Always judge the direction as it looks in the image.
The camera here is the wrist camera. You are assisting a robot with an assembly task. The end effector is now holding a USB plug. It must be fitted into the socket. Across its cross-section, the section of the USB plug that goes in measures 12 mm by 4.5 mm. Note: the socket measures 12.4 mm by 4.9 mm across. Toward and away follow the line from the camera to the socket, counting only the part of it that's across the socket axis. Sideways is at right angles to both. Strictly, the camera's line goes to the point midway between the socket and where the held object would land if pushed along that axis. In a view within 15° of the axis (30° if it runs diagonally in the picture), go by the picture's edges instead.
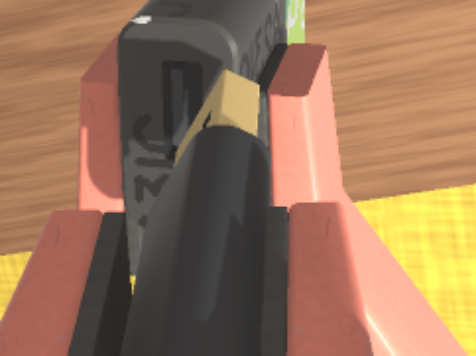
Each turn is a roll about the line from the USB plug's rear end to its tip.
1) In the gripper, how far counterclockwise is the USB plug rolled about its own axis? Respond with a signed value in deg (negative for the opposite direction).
-30
